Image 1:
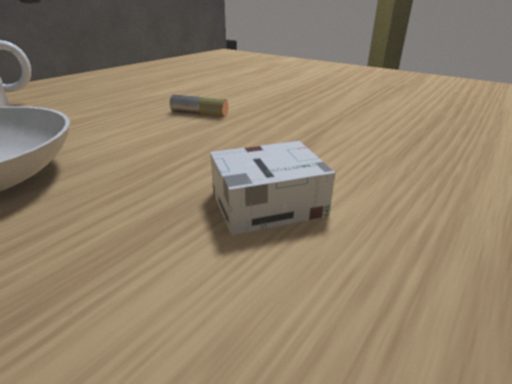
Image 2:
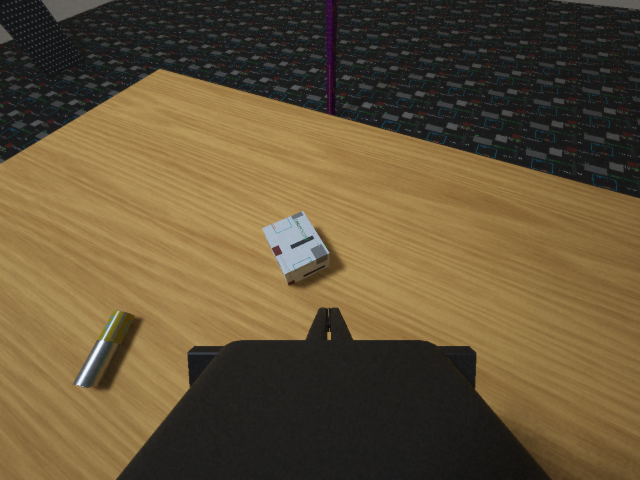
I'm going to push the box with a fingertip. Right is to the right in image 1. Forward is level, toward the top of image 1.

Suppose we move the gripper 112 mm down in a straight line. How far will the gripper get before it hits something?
All the way
